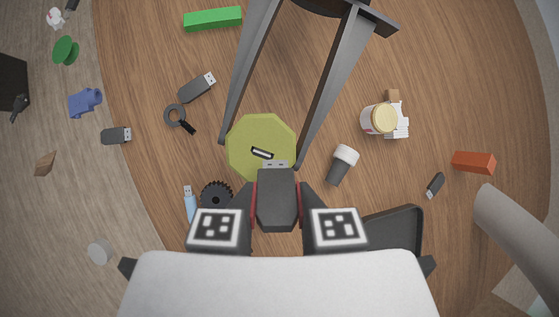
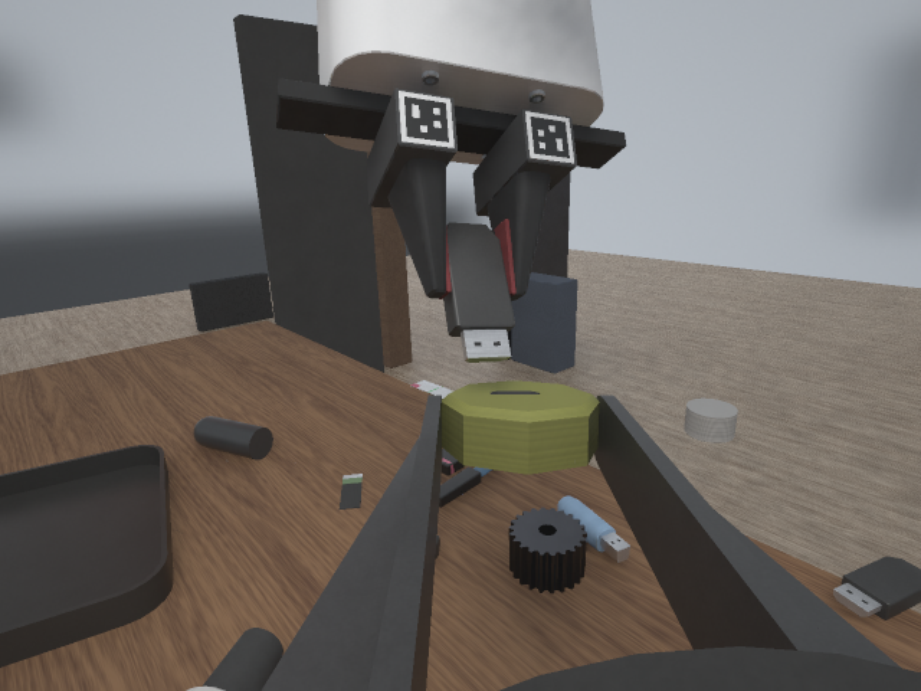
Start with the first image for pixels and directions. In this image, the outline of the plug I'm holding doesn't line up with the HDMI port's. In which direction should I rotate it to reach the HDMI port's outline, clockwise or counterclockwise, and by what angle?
Clockwise, 22°.
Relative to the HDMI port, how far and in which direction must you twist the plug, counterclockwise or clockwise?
Twist it 22° clockwise.
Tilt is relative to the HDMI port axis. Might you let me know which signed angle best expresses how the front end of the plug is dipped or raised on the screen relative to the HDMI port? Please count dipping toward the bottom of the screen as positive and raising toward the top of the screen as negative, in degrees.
-26°
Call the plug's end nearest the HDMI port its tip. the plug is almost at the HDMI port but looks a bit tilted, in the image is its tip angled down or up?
its tip is angled up.
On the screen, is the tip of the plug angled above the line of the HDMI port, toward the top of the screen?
Yes
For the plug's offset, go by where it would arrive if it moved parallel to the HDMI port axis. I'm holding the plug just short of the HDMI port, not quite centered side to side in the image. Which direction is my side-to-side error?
Rightward.
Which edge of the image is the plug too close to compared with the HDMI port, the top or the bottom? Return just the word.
bottom
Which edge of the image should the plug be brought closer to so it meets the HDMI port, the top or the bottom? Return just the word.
top
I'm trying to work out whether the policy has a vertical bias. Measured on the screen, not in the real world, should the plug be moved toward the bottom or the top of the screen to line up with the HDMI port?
Top
